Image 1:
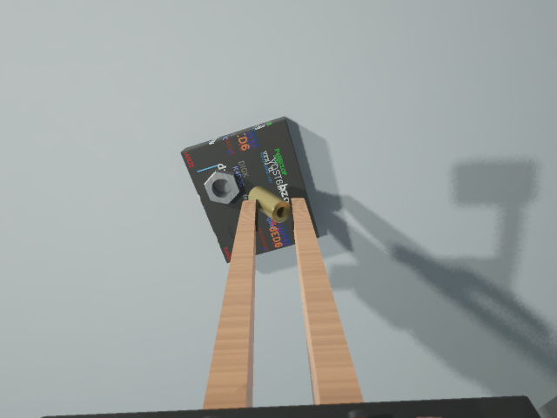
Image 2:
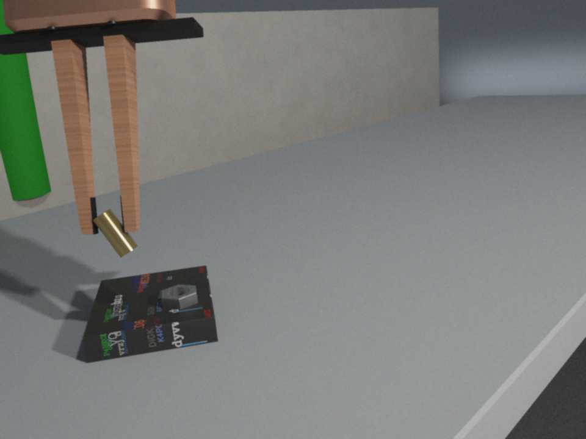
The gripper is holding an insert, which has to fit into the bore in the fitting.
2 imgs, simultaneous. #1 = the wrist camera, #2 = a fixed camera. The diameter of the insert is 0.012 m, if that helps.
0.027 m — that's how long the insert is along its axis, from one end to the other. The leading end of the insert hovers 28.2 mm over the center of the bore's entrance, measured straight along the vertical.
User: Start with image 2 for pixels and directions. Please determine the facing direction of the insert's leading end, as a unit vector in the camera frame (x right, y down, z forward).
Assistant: [0.55, 0.82, 0.16]

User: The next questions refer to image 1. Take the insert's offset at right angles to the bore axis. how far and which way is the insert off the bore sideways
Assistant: 23 mm right

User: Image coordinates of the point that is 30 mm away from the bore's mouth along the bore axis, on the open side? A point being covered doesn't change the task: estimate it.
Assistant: [215, 204]

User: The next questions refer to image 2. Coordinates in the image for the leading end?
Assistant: [129, 251]

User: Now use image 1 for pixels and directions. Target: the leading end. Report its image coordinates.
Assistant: [257, 196]

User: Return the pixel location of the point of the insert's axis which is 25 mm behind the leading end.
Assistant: [280, 211]

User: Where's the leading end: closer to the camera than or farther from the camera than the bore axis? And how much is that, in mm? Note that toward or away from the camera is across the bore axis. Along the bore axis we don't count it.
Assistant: closer, 11 mm

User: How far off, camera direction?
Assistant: 11 mm too close to the camera.

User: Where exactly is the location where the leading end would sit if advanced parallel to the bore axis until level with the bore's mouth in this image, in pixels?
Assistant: [258, 181]

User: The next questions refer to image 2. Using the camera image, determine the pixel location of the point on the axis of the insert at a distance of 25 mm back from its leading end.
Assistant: [103, 216]

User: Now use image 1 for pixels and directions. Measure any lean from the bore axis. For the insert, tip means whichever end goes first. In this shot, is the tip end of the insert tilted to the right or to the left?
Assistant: It's tilted to the left.

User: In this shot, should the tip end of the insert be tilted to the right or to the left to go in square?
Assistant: It should be tilted to the right.

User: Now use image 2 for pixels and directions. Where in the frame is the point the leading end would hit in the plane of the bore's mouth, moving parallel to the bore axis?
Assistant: [136, 295]

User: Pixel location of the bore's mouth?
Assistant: [178, 291]

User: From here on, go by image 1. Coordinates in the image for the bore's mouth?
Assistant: [221, 188]

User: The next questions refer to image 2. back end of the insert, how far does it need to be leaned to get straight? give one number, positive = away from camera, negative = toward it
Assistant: -13°

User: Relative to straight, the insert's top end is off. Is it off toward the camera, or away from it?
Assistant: away
